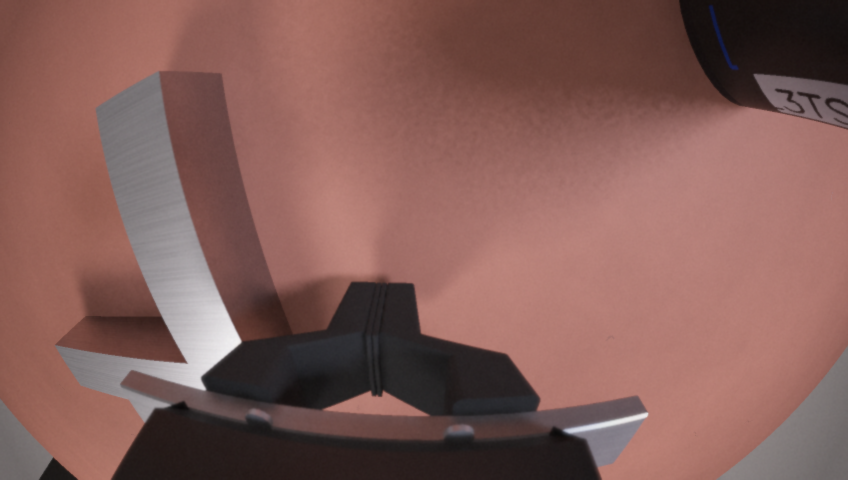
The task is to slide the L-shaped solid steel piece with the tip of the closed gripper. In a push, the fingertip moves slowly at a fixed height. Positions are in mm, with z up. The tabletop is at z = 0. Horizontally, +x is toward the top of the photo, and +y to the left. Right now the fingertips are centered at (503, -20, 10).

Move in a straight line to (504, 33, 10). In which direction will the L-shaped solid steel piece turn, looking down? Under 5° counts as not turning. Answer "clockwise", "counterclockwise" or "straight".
straight

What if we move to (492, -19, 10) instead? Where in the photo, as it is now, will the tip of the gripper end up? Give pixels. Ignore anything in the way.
(381, 340)
